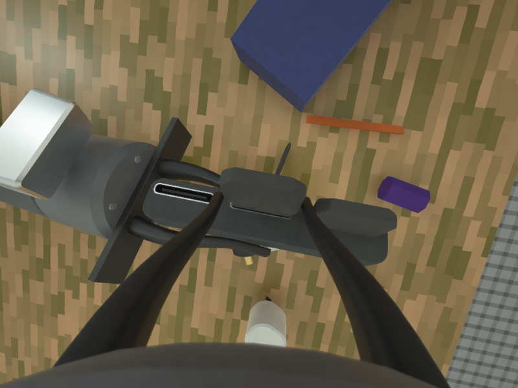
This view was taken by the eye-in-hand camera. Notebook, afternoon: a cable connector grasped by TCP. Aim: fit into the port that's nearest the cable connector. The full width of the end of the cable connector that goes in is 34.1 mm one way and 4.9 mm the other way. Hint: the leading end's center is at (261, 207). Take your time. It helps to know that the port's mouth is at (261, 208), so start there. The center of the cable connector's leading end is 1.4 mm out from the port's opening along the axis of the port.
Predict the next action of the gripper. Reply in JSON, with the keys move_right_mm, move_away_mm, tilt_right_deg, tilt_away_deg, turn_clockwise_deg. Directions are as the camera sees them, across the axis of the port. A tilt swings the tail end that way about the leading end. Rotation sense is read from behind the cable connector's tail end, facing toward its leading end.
{"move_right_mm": -0.1, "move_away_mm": 0.0, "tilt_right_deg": 0, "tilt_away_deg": 0, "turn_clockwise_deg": 0}
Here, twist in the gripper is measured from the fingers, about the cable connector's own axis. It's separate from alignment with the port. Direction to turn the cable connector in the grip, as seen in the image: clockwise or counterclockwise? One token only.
counterclockwise
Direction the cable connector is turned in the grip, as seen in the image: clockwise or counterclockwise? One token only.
clockwise
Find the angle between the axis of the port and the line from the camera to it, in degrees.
17.9 degrees
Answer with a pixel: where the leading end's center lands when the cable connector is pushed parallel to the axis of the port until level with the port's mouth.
(261, 208)
